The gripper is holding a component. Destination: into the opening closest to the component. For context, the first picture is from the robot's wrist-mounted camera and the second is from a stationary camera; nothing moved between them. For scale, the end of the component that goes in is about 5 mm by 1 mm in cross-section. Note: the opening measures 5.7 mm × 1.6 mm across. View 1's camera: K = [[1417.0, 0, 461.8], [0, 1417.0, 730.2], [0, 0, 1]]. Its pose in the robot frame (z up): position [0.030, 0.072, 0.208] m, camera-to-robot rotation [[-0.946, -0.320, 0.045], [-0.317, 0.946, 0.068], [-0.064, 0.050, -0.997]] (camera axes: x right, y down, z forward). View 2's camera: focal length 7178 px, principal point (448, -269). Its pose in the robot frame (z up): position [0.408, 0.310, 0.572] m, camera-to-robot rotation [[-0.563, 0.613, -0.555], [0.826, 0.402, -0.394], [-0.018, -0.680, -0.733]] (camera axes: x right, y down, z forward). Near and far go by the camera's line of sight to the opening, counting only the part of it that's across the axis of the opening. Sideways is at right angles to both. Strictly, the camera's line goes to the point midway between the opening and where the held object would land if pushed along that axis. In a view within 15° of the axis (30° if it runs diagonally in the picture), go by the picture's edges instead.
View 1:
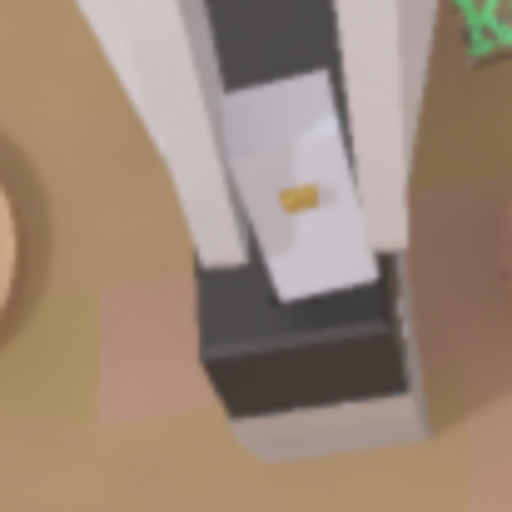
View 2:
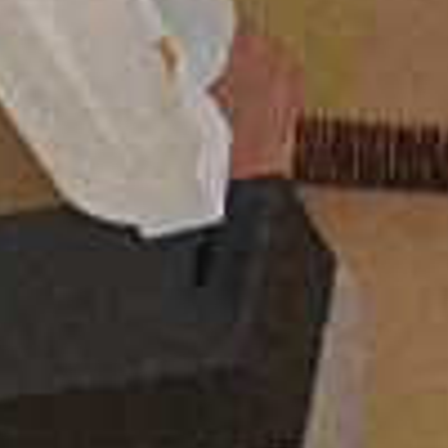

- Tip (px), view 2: (212, 223)
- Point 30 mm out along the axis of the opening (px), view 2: (75, 63)
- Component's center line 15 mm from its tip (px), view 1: (308, 210)
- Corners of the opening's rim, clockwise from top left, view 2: (199, 242), (215, 240), (205, 286), (190, 288)
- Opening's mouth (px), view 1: (294, 297)
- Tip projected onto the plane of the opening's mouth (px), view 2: (213, 224)
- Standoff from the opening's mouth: 0 mm
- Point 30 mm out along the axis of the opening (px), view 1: (229, 119)
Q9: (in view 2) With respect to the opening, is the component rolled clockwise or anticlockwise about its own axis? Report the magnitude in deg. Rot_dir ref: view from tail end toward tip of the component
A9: Can't tell exactly from this view: probably between 17.0 deg clockwise and 12.0 deg anticlockwise. A closer look or another angle would help.
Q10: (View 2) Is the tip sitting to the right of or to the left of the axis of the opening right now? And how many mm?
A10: Right, 3 mm
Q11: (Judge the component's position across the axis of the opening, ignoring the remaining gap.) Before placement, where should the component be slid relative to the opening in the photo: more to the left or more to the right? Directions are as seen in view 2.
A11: It should be slid more to the left.
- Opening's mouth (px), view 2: (202, 264)
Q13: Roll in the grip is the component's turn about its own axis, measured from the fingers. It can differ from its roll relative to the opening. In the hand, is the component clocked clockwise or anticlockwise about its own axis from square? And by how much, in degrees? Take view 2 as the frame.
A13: Can't tell exactly from this view: probably between 1.0 deg clockwise and 27.0 deg anticlockwise. I'd look again from closer, or from another side.
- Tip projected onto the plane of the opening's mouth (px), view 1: (334, 293)
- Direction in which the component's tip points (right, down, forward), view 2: [0.37, 0.67, 0.65]
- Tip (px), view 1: (334, 292)
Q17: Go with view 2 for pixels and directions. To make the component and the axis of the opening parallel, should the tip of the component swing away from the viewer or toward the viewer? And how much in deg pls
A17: Hard to tell from this view: probably between 14.0 deg toward and 14.0 deg away. A closer look or another angle would help.
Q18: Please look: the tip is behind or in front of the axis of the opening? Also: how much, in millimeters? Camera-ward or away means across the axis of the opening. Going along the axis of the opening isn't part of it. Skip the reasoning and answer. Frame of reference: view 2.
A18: Behind, 4 mm
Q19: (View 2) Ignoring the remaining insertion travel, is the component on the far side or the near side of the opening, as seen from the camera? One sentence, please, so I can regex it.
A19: It is on the far side.
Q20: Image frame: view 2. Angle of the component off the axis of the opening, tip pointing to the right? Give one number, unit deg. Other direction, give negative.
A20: 0.0
